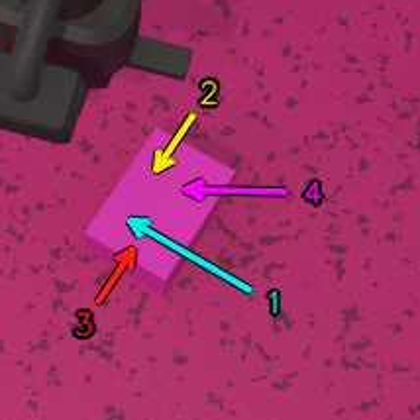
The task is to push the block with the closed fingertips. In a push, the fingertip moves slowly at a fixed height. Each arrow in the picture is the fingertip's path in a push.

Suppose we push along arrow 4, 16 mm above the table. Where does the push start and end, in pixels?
From (285, 192) to (185, 189)

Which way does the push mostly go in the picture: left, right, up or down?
left

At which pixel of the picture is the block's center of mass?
(159, 210)

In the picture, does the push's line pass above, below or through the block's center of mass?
Above it

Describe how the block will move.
It slides, and turns counterclockwise by about 25° (seen from above).
